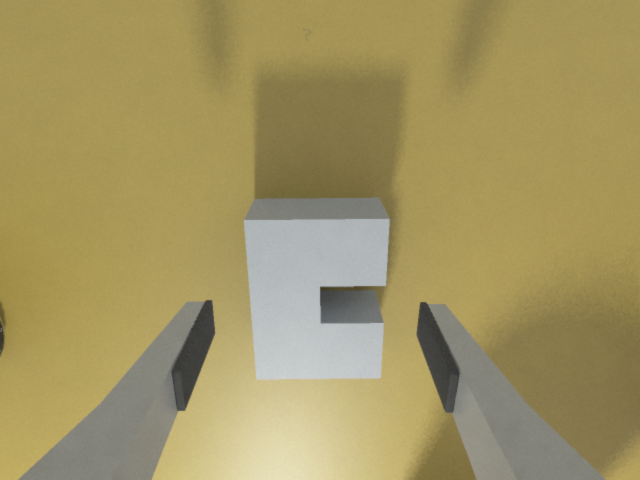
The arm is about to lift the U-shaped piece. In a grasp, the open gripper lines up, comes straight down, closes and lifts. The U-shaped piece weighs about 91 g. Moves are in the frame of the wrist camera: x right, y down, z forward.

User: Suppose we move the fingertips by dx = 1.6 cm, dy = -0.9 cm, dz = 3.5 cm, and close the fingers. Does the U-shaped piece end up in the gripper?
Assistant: No

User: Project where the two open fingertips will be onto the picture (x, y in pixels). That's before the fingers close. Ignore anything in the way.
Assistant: [270, 282] and [436, 284]
